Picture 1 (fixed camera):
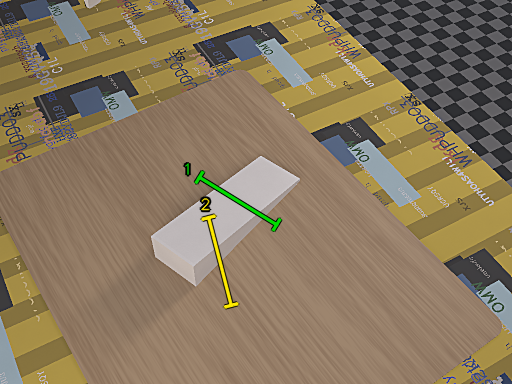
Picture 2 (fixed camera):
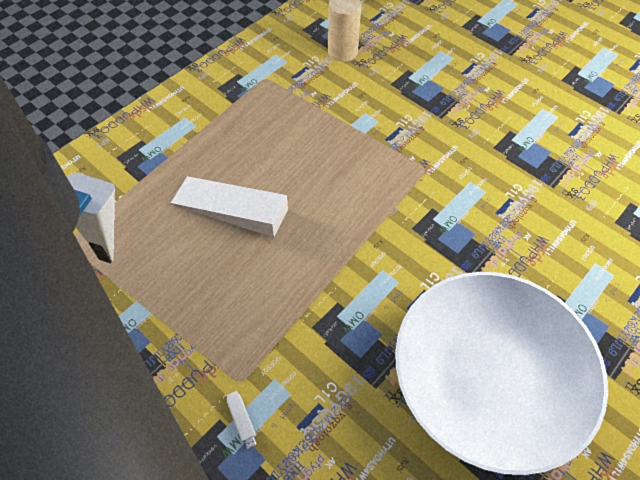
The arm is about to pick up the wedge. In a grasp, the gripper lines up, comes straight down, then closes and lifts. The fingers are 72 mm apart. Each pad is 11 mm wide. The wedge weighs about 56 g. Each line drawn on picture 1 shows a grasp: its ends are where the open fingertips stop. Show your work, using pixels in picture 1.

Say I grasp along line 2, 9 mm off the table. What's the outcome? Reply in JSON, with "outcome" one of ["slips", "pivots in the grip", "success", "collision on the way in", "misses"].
Open fingertips: [208, 217] and [231, 305]
Way in: a finger hits the wedge at [200, 211].
Answer: {"outcome": "collision on the way in"}
